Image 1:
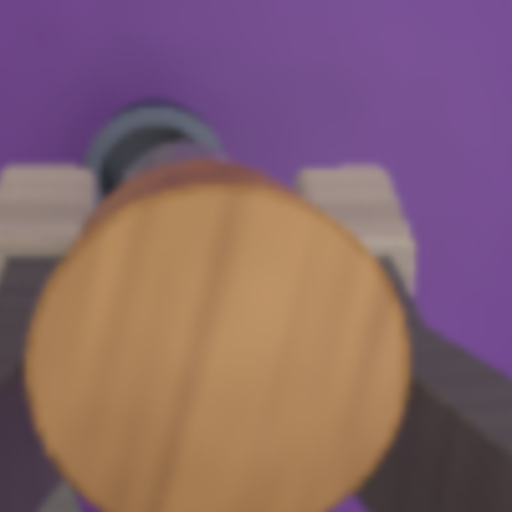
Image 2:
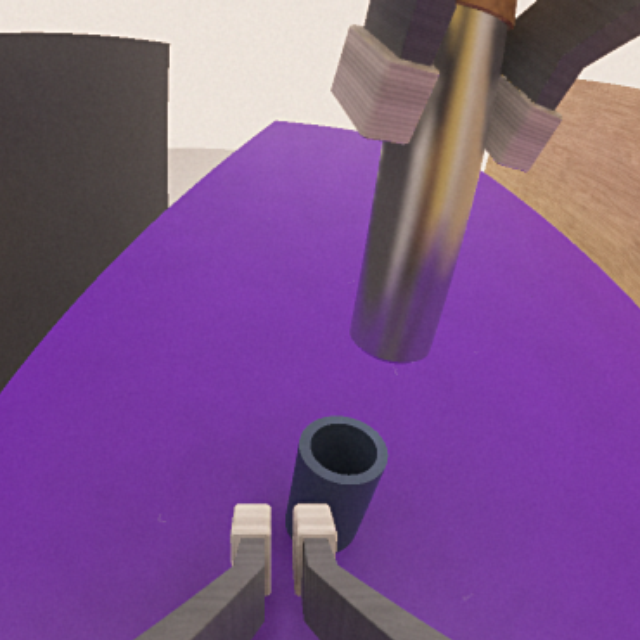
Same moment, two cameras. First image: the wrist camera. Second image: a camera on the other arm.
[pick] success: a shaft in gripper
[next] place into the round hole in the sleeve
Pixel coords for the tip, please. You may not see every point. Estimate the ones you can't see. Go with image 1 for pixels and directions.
(184, 208)
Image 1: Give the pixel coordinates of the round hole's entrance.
(156, 180)
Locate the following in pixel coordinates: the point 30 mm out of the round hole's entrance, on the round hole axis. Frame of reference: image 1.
(156, 199)
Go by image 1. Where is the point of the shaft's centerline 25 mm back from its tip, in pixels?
(187, 226)
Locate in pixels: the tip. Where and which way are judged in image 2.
(388, 343)
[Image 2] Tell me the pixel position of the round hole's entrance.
(344, 448)
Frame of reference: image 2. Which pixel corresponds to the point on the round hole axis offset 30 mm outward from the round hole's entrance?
(366, 370)
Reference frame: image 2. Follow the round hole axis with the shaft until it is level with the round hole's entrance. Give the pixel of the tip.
(357, 446)
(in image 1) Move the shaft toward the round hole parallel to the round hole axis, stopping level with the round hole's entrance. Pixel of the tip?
(178, 182)
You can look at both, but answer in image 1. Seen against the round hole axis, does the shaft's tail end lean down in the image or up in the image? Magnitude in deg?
2° up
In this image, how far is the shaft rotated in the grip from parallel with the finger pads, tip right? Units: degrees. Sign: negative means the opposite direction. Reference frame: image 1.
0
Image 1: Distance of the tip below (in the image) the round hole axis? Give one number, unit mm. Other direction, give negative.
0.3
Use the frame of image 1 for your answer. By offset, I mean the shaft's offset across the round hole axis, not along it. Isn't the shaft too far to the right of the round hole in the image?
Yes
